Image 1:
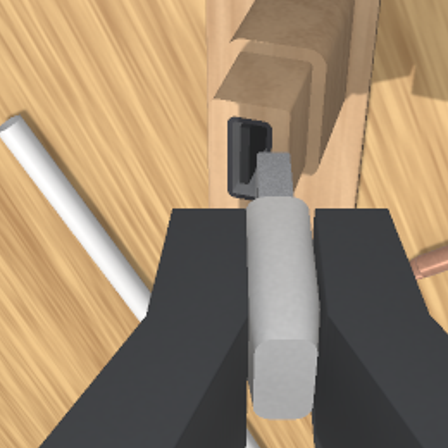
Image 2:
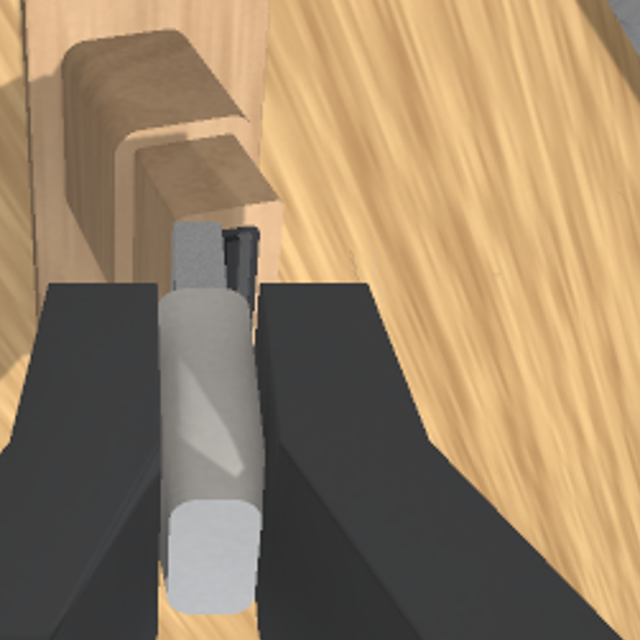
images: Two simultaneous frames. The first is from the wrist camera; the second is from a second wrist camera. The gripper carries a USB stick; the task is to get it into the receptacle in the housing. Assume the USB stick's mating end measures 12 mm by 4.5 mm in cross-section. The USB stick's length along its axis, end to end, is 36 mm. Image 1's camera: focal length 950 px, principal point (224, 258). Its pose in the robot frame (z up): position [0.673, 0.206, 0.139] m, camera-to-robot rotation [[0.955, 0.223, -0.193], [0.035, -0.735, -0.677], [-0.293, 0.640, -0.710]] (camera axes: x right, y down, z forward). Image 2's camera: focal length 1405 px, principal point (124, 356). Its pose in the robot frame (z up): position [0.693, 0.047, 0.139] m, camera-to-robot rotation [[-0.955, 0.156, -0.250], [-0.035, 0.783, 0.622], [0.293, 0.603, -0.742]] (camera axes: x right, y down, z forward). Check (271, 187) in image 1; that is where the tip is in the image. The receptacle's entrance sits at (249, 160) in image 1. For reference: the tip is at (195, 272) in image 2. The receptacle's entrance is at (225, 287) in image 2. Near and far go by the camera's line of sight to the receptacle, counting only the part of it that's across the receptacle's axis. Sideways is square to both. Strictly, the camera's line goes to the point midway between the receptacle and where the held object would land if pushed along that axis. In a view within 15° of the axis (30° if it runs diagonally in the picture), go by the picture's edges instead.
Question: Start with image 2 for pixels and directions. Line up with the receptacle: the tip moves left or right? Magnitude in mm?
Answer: Right, 1.8 mm
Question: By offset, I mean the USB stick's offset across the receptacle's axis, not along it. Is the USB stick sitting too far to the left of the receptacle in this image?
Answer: Yes
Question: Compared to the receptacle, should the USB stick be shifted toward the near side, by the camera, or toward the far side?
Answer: Toward the far side, 4.5 mm.
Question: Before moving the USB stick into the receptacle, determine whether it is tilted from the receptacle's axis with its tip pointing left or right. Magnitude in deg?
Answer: Right, 16°
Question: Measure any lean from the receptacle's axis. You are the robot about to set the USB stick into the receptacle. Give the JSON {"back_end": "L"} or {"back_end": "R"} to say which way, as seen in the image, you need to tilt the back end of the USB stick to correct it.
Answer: {"back_end": "R"}
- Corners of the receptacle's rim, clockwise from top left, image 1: (232, 120), (267, 126), (264, 198), (232, 192)
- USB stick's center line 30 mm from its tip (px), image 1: (281, 341)
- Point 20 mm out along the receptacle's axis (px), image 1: (204, 252)
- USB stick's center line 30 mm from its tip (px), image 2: (209, 501)
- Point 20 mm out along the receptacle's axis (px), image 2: (305, 417)
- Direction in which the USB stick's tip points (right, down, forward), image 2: [0.00, -0.65, 0.76]
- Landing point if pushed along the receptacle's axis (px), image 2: (192, 267)
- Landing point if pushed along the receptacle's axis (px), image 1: (273, 183)
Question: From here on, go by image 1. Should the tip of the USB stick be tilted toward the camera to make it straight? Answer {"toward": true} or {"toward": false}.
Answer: {"toward": true}
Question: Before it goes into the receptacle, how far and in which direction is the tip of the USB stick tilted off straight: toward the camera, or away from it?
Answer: 7° away from the camera
